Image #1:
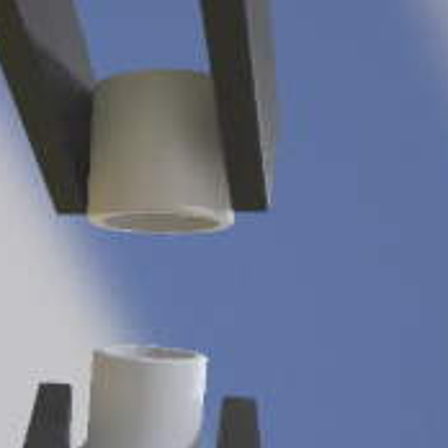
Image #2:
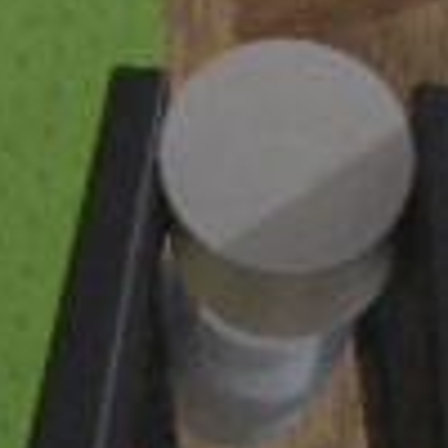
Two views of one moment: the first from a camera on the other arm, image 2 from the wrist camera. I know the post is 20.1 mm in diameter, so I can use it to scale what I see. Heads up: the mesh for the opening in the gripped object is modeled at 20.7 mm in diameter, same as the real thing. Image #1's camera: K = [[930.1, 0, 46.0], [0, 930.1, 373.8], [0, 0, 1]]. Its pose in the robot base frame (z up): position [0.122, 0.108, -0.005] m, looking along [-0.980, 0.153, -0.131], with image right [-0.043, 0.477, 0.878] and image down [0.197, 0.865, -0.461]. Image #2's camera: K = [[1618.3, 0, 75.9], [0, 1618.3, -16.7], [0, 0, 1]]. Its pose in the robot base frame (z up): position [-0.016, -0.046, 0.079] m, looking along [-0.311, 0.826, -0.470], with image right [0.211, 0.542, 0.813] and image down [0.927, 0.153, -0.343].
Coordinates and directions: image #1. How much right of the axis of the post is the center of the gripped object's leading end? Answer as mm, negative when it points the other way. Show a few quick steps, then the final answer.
Leading end at (159, 223), post at (149, 352)
Gap along the axis ≈ 22.6 mm
Pushed straight on, it lands at (149, 352)
Its miss has a component of 0.1 px right
Scale that way ≈ 5.69 px/mm
Offset = 0.1 / 5.69 = 0.0 mm
Answer: 0.0
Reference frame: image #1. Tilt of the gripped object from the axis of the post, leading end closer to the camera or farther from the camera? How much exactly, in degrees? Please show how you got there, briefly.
If it were straight, the gripped object would be seen about 91° from end-on
It's seen about 99° from end-on
Its tail end leans 99 - 91 = 8° farther from the camera, so its leading end points closer to the camera
Answer: Closer, 8 deg
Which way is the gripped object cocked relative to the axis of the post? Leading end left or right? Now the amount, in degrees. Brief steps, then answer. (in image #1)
Leading end at (159, 223)
20 mm back along its center line: (164, 107)
If it were straight, that would be at (168, 104)
The difference has a component of 3.9 px left
At about 5.87 px/mm, that's 3.9 / 5.87 = 0.7 mm
Its tail end leans asin(0.7 / 20) = 2° that way, so its leading end points right
Answer: Right, 2 deg
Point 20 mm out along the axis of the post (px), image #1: (158, 238)
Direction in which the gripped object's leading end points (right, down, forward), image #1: [-0.04, 1.00, 0.01]
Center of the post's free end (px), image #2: (267, 269)
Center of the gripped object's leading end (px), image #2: (281, 230)
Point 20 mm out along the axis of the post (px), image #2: (279, 235)
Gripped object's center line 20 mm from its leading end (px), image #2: (285, 162)
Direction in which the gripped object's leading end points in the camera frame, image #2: [0.09, 0.48, 0.87]
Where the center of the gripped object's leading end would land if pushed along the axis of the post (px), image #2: (267, 269)
